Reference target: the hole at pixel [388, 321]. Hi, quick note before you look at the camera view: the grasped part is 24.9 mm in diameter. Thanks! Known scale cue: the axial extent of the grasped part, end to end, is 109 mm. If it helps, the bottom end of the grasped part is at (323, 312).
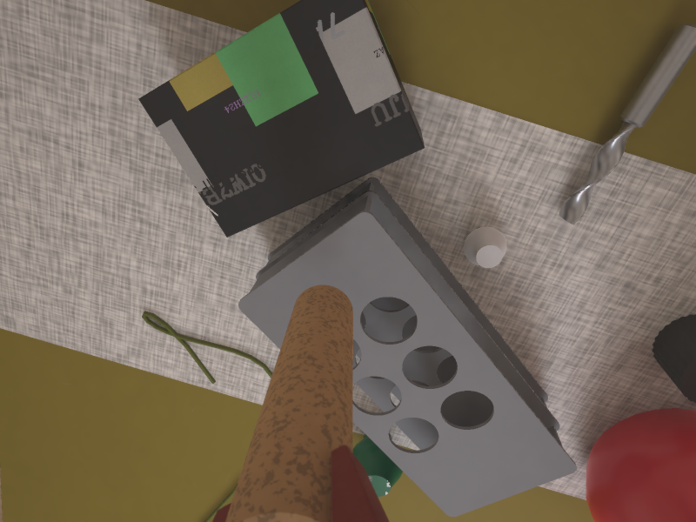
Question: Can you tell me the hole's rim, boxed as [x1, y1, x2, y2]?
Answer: [360, 296, 417, 344]

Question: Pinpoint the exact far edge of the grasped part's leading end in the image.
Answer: (320, 338)

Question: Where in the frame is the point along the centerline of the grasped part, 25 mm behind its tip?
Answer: (318, 341)

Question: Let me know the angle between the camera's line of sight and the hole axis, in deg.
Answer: 34°

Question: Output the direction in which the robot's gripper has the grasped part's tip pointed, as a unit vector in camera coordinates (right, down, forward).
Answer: [0.01, -0.31, 0.95]

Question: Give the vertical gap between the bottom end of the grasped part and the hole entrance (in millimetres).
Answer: 25.4 mm

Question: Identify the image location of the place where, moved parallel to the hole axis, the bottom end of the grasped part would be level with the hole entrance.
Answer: (332, 282)

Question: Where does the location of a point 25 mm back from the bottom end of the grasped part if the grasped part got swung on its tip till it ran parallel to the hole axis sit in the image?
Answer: (312, 349)

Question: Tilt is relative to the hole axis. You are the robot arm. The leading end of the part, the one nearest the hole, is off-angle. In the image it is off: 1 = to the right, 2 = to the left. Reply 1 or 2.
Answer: 2

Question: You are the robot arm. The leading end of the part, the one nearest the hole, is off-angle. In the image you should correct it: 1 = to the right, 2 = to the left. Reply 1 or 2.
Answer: 1

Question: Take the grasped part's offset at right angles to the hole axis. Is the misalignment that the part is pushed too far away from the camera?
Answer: No

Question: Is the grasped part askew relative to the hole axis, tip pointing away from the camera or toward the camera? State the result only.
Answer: Away

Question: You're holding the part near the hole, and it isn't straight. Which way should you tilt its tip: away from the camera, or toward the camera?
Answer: toward

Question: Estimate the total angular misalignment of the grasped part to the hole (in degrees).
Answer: 10°
